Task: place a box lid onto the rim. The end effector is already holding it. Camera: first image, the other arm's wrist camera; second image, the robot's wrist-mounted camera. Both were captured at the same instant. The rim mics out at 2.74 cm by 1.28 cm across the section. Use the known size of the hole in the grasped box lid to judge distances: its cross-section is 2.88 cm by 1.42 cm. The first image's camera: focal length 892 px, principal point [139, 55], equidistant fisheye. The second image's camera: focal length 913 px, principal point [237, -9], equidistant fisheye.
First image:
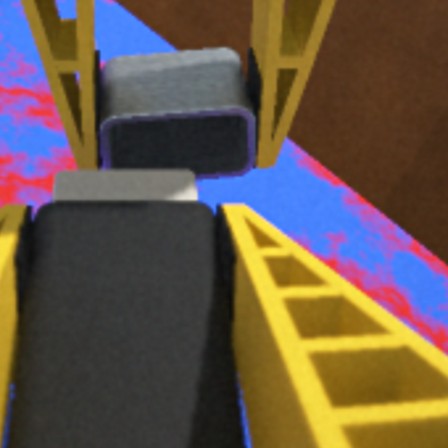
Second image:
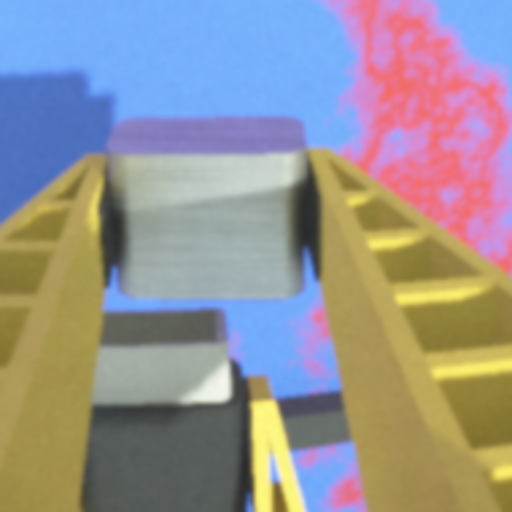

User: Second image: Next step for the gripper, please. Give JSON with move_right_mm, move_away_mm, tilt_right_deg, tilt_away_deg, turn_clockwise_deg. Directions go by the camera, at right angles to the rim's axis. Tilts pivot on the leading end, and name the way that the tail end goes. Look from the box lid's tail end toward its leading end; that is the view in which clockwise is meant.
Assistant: {"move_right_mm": -11.1, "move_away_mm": 3.5, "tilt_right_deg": 0, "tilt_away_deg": 0, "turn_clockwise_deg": -5}

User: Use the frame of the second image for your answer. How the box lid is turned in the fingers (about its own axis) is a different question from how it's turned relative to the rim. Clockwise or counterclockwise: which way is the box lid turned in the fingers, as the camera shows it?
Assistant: clockwise
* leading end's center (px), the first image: [178, 148]
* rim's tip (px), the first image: [124, 197]
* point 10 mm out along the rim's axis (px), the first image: [124, 168]
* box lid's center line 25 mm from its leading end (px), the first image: [173, 88]
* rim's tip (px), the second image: [152, 327]
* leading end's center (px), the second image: [212, 275]
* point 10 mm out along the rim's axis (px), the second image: [149, 281]
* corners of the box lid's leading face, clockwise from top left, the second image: [127, 251], [302, 251], [306, 300], [113, 299]
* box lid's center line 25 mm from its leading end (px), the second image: [207, 143]
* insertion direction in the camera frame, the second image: [0.02, 0.98, 0.21]
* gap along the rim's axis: 12.6 mm
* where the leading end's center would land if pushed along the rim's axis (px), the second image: [214, 334]
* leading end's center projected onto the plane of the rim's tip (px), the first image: [182, 183]
